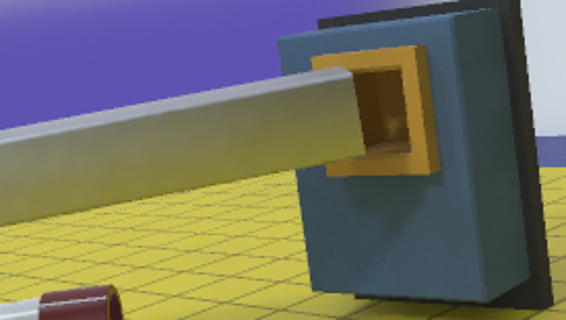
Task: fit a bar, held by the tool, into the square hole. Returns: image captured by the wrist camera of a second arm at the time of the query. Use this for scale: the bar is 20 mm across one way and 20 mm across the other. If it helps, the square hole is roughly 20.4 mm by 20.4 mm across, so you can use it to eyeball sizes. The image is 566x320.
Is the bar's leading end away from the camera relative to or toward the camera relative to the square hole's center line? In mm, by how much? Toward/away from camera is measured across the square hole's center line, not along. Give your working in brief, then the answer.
Leading end at (351, 109), square hole at (368, 114)
Gap along the axis ≈ 7.9 mm
Pushed straight in, it lands at (370, 104)
Its miss has a component of 3.8 px toward the camera
Scale that way ≈ 3.35 px/mm
Offset = 3.8 / 3.35 = 1.1 mm
Answer: 1.1 mm toward
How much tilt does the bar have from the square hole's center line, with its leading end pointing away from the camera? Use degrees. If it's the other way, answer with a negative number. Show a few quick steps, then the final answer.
If it were straight, the bar would be seen about 36° from end-on
It's seen about 82° from end-on
Its back end leans 82 - 36 = 46° away from the camera, so its leading end points toward the camera
Answer: -46
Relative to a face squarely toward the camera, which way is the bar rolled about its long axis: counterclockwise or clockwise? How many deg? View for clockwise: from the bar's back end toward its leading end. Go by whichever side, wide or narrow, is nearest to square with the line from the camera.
9 degrees clockwise
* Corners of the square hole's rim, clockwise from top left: (330, 76), (398, 69), (409, 153), (340, 156)
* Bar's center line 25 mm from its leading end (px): (249, 129)
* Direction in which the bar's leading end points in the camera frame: [0.98, -0.19, 0.07]
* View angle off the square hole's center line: 35 degrees
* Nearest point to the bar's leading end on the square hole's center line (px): (350, 119)
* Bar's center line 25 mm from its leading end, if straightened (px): (287, 126)
